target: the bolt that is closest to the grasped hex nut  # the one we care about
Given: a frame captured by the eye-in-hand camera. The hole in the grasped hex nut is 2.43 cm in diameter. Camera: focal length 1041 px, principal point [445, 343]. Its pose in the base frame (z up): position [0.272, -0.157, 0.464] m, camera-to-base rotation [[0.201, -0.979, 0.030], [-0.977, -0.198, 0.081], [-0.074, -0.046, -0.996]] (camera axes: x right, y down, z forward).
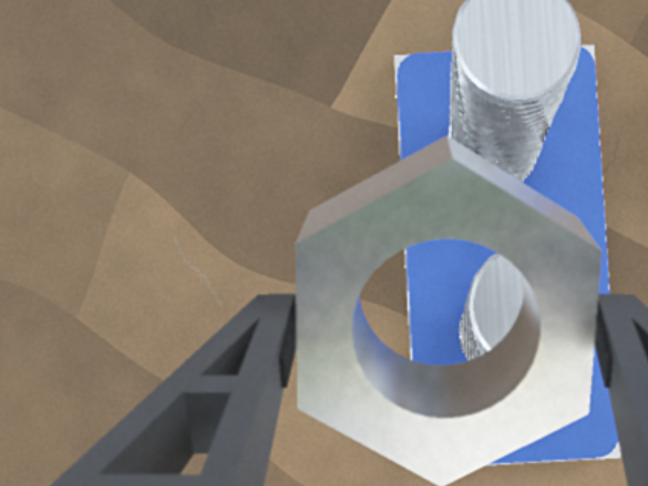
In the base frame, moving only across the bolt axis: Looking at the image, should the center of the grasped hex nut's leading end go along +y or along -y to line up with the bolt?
-y

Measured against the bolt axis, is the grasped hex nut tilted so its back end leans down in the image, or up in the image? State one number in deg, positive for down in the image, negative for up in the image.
22

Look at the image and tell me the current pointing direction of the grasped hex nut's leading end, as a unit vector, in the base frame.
[0.34, 0.18, -0.92]

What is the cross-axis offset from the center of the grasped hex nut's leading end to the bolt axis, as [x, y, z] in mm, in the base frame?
[3.6, -16.2, -1.3]

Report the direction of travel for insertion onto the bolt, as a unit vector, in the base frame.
[-0.02, 0.08, -1.00]

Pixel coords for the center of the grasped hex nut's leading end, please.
[441, 287]

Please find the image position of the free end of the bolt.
[533, 305]

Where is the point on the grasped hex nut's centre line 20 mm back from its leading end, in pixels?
[446, 330]

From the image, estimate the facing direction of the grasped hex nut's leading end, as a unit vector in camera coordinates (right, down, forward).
[-0.03, -0.33, 0.94]

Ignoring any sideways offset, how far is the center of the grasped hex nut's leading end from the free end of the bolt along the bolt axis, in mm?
Unclear when looking along the axis: roughly 24 to 43 mm. A look from the side would help.

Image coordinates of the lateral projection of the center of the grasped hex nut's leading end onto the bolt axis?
[554, 286]

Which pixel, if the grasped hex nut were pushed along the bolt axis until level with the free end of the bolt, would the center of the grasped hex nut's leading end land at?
[441, 307]
